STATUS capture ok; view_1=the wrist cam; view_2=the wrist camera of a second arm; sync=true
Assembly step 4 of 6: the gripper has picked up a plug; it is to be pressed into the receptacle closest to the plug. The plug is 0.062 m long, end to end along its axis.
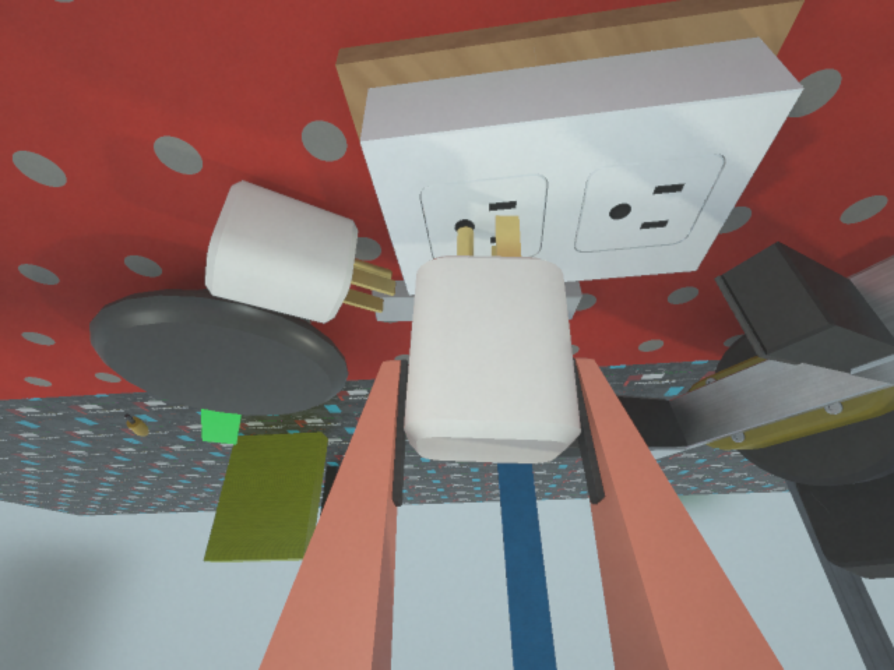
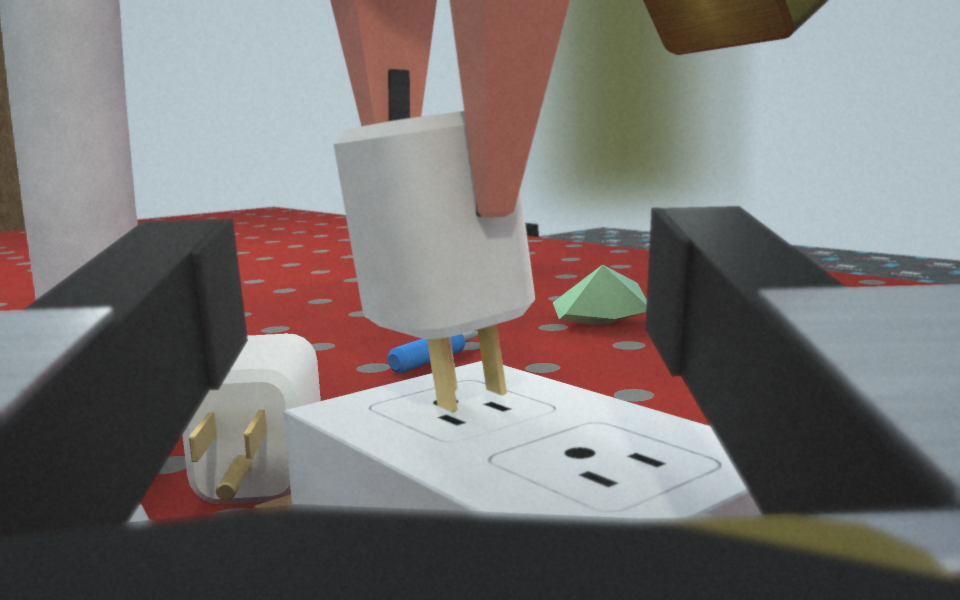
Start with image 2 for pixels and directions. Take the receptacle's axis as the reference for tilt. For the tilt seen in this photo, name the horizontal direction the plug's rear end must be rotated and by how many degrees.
Right, 6°
